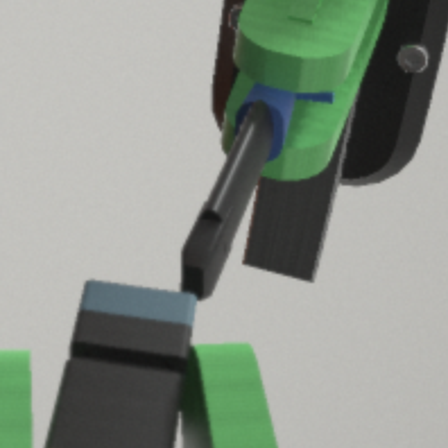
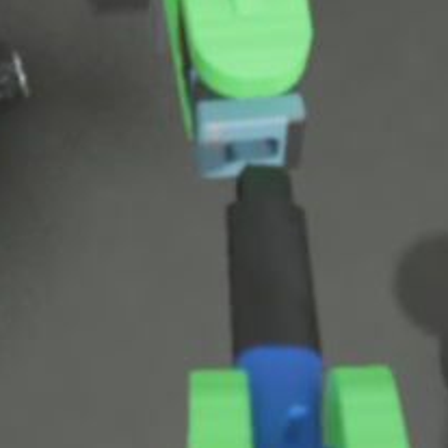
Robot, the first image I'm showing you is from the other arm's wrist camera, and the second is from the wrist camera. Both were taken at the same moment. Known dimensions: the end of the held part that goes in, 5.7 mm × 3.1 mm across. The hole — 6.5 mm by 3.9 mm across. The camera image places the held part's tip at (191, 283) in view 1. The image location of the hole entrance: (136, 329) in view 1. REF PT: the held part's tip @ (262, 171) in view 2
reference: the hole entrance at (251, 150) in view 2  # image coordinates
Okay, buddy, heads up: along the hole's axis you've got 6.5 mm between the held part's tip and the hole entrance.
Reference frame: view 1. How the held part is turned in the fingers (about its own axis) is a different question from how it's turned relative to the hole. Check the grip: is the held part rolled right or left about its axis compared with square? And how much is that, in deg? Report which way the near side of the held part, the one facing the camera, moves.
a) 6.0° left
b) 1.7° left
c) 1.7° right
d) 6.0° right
a
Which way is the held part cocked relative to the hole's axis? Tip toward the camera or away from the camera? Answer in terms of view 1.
Toward
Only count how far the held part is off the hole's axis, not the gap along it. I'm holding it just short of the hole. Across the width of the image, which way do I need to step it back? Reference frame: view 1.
To the left.
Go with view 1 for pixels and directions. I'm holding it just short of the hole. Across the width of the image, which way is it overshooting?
To the right.
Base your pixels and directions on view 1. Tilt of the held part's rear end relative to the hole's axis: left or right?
Right
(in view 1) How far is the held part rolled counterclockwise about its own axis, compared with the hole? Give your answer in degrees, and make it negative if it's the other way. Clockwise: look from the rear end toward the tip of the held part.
-5.7
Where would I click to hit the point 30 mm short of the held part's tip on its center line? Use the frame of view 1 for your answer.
(264, 119)
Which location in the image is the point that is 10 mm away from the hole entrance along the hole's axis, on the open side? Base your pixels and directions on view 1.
(152, 249)
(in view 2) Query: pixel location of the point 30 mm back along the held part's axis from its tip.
(280, 391)
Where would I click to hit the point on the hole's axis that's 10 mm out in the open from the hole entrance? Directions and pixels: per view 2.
(266, 220)
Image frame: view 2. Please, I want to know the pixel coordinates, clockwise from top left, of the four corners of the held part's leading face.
(245, 162), (281, 164), (278, 180), (242, 177)
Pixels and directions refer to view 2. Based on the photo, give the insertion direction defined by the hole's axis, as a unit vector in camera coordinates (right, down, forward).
[-0.14, -0.72, 0.68]
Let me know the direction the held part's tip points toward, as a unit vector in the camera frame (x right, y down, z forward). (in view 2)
[-0.02, -0.58, 0.81]
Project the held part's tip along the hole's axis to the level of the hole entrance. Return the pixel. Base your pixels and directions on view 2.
(252, 126)
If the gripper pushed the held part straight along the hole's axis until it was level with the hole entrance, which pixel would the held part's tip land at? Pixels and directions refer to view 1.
(183, 337)
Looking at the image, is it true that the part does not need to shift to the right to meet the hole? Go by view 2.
Yes
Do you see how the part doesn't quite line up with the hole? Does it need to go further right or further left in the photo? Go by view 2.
It needs to go further left.
